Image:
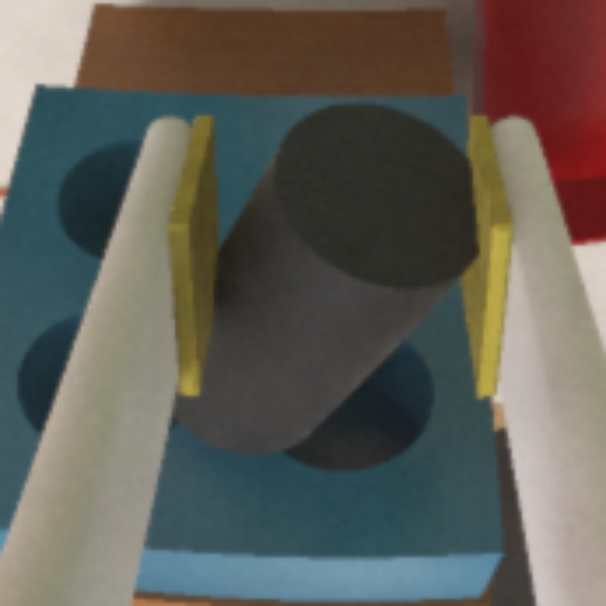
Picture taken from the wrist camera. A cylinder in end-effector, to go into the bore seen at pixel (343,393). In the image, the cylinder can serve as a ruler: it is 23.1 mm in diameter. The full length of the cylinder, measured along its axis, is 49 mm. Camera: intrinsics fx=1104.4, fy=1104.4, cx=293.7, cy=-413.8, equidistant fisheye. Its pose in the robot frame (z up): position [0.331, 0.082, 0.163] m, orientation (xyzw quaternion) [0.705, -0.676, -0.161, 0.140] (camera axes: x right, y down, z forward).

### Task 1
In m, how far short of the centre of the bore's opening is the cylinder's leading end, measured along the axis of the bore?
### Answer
0.0041 m

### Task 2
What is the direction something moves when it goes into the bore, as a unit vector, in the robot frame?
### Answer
[-1.00, -0.06, 0.00]

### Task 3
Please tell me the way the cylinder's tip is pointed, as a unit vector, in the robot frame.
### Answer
[-0.96, 0.28, 0.01]

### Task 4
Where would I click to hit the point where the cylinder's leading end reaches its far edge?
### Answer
(242, 304)

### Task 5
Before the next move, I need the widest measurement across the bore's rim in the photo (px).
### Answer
181 px

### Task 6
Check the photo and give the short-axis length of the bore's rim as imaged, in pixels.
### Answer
151 px

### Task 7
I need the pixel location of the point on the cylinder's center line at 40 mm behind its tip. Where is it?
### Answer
(353, 235)

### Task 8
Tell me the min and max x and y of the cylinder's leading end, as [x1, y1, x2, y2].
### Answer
[157, 304, 327, 454]

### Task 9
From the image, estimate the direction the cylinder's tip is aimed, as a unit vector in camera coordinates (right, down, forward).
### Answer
[-0.32, 0.86, 0.39]

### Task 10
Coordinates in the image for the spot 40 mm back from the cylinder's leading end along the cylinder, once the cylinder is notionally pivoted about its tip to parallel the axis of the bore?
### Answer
(222, 224)

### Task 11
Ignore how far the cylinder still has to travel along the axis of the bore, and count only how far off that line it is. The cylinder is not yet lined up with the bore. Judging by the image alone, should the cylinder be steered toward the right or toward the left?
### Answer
Toward the right

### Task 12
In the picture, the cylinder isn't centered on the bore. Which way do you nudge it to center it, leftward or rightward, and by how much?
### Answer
Rightward, 12.8 mm

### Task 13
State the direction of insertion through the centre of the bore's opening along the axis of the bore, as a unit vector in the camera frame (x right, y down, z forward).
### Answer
[0.02, 0.91, 0.41]

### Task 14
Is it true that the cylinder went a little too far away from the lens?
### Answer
Yes

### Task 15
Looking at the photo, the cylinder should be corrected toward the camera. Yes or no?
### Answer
Yes

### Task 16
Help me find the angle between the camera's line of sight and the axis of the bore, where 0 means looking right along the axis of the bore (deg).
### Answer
24 deg

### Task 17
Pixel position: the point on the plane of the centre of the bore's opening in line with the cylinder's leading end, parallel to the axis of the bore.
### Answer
(245, 389)

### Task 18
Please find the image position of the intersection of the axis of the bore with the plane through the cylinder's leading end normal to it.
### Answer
(343, 382)

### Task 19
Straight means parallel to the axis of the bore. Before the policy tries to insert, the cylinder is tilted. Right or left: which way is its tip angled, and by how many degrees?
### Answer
Left, 20 degrees

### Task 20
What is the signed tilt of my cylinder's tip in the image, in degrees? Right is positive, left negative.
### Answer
-20°

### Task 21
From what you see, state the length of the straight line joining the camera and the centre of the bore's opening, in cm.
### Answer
15.9 cm

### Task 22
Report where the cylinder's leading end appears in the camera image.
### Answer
(244, 377)
